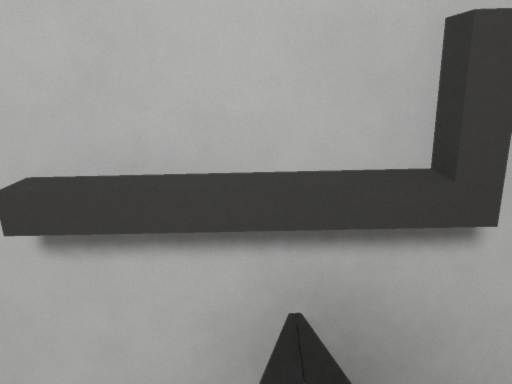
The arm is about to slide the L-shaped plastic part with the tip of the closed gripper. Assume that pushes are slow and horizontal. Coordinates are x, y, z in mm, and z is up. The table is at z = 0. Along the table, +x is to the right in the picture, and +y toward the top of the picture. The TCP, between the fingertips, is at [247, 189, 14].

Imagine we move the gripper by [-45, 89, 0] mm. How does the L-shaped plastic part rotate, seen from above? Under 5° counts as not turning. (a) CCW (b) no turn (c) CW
c
